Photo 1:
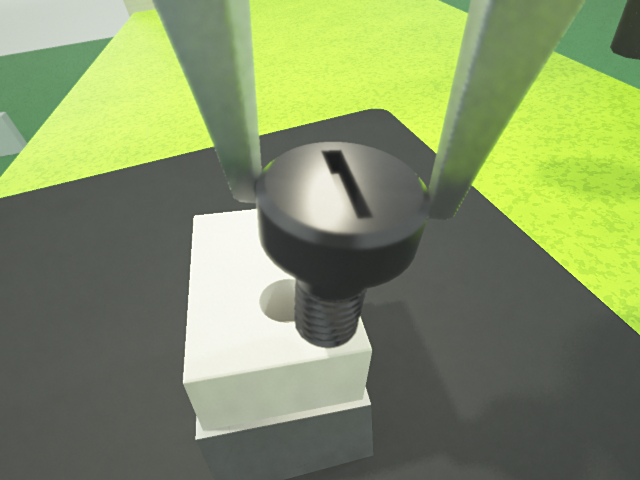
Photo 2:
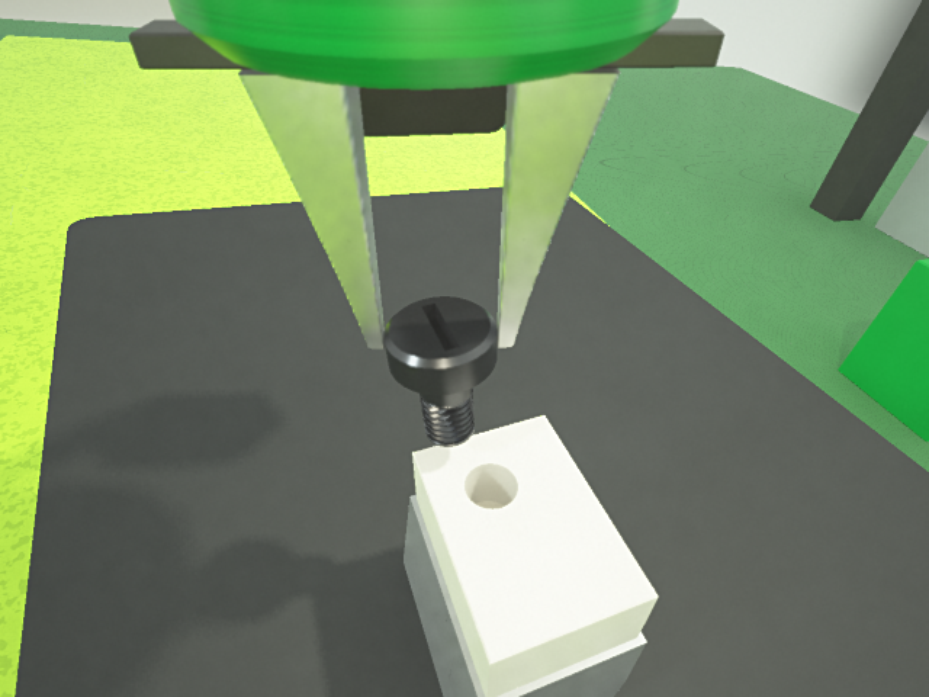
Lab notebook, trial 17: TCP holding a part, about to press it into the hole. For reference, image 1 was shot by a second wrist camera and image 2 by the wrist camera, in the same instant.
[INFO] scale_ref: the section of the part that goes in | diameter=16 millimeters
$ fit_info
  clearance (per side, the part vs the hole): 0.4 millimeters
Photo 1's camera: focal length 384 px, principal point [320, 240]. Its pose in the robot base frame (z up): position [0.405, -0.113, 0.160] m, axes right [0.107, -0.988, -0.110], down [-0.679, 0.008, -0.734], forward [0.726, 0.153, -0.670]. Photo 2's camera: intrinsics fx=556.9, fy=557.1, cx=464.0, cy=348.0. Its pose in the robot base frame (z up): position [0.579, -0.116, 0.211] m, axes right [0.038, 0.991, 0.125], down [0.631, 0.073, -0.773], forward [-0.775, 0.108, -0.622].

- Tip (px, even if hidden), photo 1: [326, 321]
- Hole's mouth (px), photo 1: [287, 299]
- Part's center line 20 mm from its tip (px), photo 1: [333, 265]
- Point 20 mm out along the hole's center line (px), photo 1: [284, 248]
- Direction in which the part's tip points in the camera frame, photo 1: [-0.07, 0.73, 0.68]
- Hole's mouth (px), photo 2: [491, 485]
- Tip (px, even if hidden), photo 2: [449, 429]
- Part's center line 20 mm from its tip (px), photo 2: [445, 382]
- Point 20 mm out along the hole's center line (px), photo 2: [493, 444]
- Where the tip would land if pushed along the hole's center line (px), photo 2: [450, 449]
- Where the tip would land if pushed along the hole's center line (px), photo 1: [324, 345]

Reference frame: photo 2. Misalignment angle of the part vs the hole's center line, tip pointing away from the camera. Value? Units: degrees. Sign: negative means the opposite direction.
-1

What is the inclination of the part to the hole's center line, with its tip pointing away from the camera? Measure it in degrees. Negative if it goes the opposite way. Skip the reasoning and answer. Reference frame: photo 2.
-1

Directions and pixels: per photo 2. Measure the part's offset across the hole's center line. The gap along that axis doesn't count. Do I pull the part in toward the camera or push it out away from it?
Pull it in toward the camera, 13.6 mm.

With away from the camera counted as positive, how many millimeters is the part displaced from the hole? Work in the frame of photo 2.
13.6 mm

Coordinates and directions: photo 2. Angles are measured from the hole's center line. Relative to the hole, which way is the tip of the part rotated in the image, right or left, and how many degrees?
Right, 3 degrees

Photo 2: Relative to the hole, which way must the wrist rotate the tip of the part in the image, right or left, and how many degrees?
Left, 3 degrees

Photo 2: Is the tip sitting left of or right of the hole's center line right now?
Left
